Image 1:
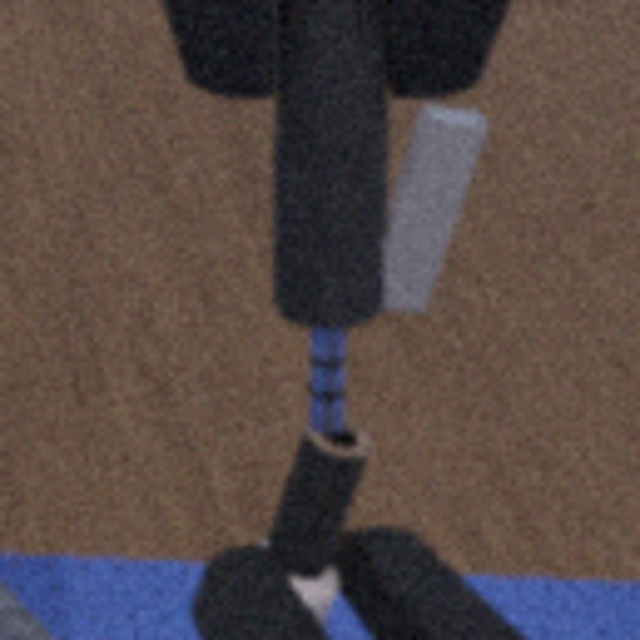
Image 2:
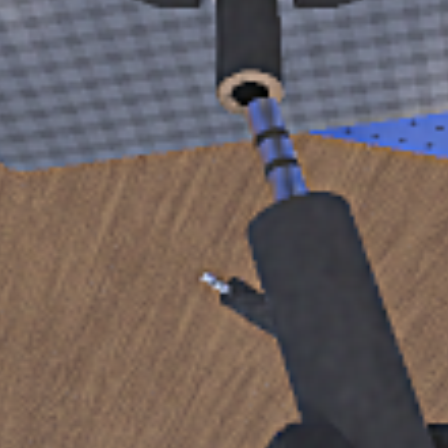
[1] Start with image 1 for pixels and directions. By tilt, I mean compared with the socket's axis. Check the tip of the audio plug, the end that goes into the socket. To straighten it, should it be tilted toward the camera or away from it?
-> Toward the camera
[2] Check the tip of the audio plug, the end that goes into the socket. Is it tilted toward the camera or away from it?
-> Away from it
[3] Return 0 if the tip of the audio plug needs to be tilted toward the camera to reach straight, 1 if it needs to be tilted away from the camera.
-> 0
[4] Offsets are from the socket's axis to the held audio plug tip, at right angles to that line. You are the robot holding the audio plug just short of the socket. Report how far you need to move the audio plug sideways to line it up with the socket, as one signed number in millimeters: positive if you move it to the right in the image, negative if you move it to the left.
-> +1.4 mm
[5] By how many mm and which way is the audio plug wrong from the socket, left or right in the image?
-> 1.4 mm left
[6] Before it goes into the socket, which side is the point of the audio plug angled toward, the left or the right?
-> It's angled toward the right.
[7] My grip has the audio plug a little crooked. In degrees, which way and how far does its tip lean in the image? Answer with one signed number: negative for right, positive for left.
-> -14.7°
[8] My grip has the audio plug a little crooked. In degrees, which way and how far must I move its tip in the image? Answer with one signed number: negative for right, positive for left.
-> 14.7°
